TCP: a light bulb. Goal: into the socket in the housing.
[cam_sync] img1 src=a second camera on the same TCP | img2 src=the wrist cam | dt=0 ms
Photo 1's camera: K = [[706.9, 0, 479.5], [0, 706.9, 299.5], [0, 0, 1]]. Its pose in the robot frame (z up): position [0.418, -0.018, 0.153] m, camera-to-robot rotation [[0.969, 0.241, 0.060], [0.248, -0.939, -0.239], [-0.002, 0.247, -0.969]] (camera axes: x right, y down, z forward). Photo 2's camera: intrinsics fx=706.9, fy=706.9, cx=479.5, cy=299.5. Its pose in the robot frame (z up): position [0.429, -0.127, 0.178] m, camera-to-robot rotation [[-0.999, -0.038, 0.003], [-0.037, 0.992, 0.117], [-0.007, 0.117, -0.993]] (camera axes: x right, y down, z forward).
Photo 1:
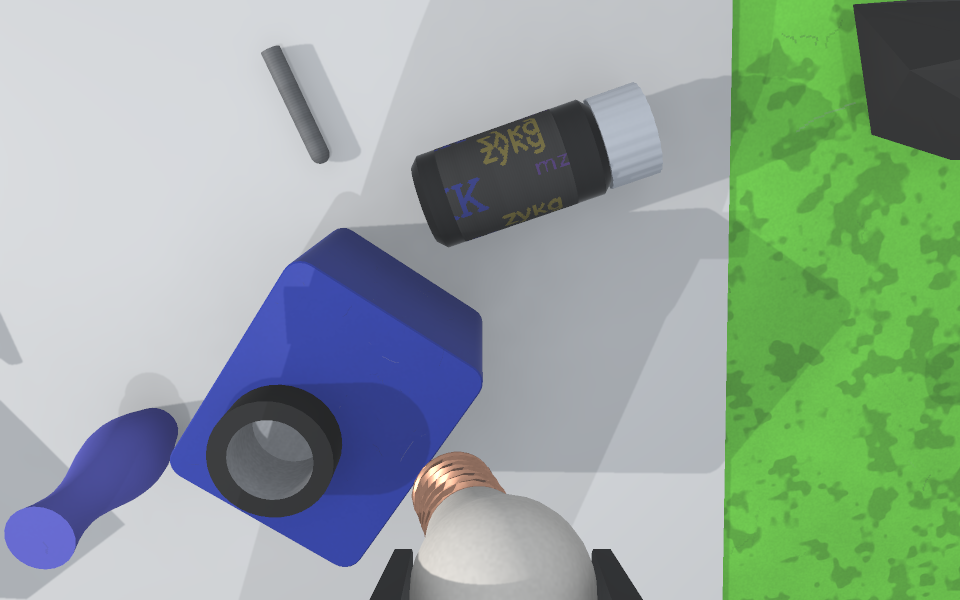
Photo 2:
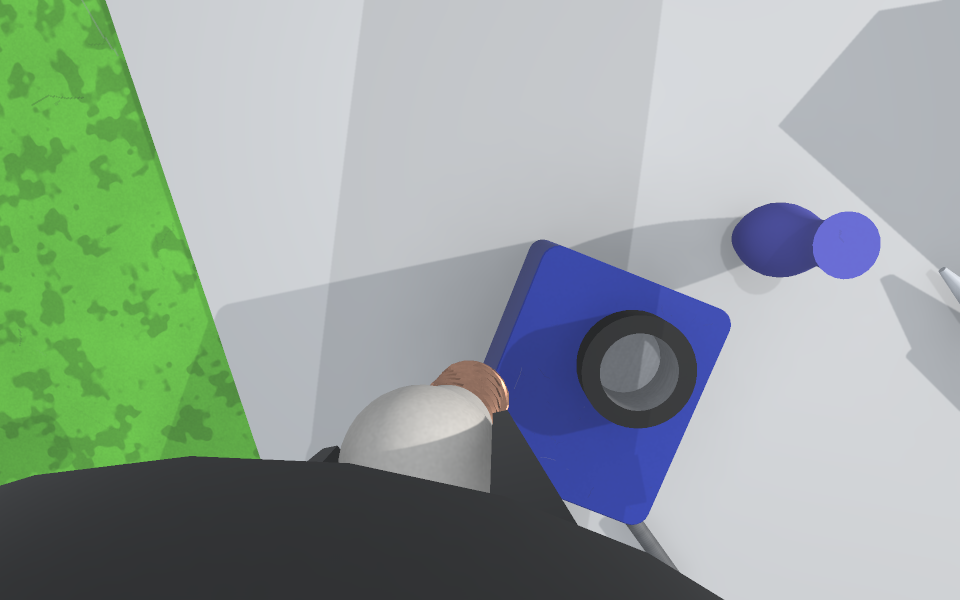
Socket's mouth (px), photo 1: (269, 460)
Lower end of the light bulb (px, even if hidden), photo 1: (453, 489)
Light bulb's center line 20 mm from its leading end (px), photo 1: (478, 540)
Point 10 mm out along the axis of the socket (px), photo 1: (254, 485)
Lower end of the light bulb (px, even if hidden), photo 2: (472, 395)
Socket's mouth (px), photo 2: (639, 372)
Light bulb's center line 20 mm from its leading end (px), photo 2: (446, 431)
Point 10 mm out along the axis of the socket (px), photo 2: (649, 382)
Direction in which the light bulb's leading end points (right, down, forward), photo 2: [0.24, -0.23, 0.94]
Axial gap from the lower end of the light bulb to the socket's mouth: 5 mm
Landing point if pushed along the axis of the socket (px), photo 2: (472, 390)
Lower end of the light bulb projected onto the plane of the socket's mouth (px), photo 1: (453, 478)
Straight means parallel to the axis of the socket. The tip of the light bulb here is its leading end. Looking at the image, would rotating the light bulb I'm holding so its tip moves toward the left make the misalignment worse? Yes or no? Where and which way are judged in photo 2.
No
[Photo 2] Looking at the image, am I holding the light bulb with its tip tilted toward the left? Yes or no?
No
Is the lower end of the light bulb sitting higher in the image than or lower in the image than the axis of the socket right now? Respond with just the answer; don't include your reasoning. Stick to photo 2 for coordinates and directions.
Lower
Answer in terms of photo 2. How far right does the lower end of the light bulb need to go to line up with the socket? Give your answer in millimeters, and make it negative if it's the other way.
+37
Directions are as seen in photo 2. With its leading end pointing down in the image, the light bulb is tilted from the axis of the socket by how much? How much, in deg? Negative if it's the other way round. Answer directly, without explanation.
-6.5
